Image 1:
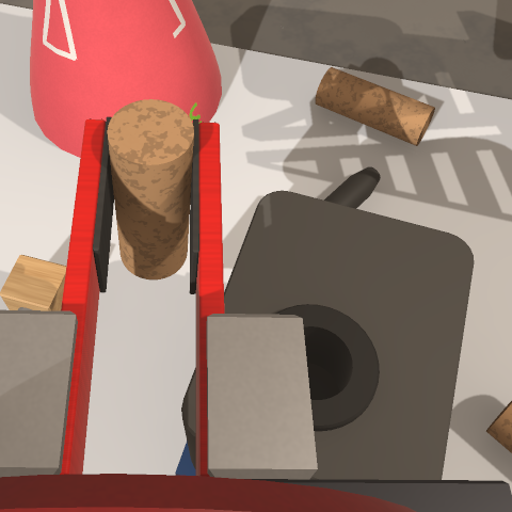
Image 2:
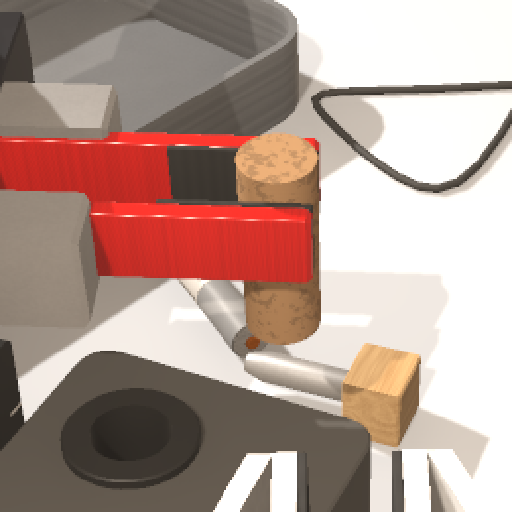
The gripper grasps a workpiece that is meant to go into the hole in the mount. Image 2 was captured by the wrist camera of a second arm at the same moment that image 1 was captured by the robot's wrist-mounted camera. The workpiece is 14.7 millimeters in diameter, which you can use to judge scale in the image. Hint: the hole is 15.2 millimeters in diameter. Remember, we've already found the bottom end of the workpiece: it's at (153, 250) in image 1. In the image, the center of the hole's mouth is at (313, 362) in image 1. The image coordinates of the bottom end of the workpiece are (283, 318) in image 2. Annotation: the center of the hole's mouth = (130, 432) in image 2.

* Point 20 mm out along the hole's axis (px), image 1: (324, 317)
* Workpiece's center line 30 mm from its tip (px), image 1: (151, 164)
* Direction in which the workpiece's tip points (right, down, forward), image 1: [-0.04, 0.58, 0.82]
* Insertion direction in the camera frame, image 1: [0.04, 0.58, 0.81]
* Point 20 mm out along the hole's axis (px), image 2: (121, 347)
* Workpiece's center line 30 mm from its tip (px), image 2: (278, 198)
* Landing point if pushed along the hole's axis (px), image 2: (283, 327)
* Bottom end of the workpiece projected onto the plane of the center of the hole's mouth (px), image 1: (154, 255)

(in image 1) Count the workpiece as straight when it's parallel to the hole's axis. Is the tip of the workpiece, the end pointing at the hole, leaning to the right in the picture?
No

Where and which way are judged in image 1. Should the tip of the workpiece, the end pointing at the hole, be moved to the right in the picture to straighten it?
Yes

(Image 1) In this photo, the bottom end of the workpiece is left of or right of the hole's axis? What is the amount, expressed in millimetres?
Left, 33 mm

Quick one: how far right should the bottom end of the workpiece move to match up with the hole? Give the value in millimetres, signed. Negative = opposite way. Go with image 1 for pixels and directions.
33

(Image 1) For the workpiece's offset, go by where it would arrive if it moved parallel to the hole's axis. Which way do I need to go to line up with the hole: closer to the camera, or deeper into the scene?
Closer to the camera.

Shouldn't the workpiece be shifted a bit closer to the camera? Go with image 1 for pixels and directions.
Yes

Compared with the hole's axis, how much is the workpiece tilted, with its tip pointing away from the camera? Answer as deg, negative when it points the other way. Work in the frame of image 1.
0

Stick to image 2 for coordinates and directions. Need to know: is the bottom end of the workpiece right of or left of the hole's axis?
Right

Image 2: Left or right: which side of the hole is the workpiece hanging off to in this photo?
right
